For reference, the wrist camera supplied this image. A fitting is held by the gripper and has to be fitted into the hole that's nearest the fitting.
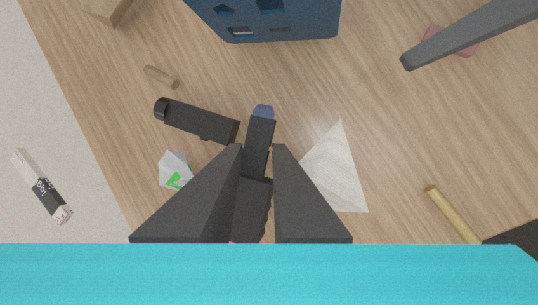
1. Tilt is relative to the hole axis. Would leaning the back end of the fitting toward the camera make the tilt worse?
No

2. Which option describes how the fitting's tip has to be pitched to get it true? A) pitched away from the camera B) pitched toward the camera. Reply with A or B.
A

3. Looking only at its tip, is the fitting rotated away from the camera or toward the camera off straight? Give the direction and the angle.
Toward the camera, 2°

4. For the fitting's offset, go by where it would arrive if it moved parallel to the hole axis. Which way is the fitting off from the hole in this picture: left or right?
left

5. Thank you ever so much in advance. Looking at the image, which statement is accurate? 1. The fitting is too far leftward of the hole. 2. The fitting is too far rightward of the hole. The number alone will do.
1

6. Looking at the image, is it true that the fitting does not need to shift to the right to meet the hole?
No

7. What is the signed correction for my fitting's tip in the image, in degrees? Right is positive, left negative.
-10°

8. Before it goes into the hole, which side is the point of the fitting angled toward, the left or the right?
It's angled toward the right.

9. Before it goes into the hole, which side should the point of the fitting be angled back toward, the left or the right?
It should be angled back toward the left.
